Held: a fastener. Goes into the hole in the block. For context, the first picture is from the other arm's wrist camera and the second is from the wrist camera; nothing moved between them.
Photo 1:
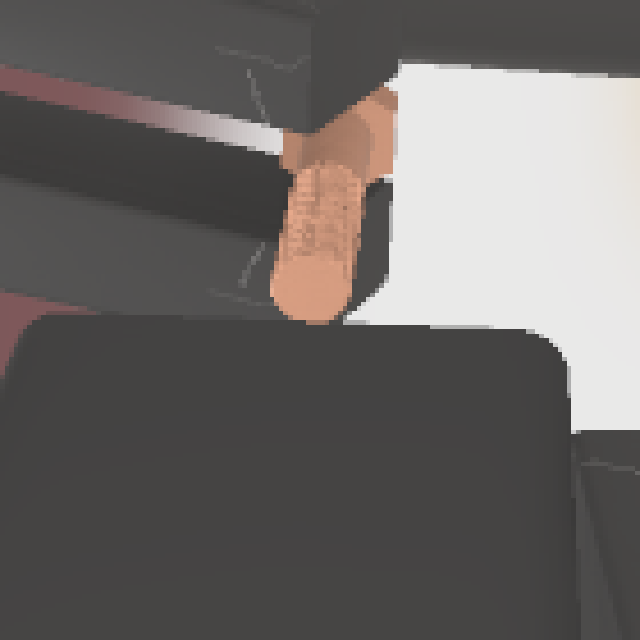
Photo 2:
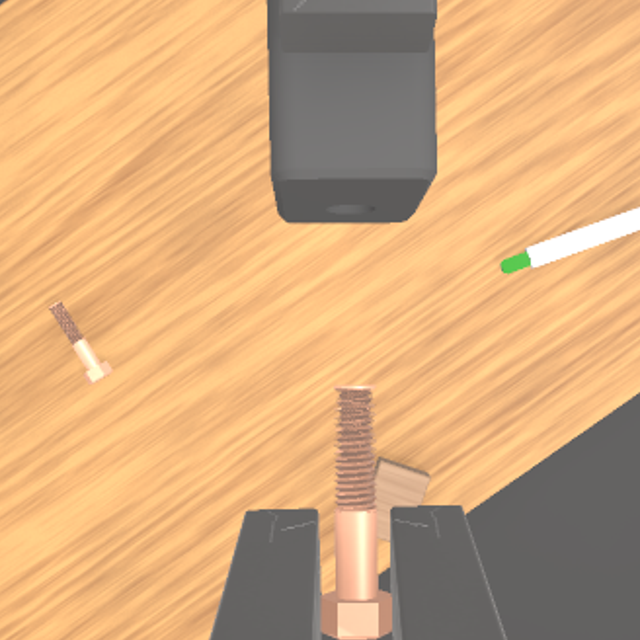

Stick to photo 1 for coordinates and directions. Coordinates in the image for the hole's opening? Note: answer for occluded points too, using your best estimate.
[359, 463]
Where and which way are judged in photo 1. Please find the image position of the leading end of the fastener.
[310, 290]
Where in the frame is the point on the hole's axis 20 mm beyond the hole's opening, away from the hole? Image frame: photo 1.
[375, 324]
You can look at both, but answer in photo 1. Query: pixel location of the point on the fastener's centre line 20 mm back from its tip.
[330, 181]
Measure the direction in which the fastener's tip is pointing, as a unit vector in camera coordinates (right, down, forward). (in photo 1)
[-0.09, 0.42, -0.90]
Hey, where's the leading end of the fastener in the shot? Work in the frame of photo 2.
[354, 385]
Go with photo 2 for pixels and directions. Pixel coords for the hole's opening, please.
[350, 209]
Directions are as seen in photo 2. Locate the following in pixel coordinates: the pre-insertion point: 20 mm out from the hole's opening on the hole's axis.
[353, 351]
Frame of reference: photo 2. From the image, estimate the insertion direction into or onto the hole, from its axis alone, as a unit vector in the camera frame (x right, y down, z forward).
[-0.02, -1.00, 0.00]
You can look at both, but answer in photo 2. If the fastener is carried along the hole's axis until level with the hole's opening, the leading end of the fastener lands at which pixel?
[350, 202]
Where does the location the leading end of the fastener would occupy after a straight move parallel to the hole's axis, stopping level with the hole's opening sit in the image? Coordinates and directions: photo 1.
[279, 458]
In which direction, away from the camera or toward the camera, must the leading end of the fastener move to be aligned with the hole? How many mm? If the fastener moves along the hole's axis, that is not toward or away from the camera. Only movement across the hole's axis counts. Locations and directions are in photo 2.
5.0 mm away
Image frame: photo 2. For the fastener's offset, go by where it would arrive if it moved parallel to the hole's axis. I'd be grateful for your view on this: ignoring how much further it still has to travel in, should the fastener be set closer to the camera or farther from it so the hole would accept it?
farther
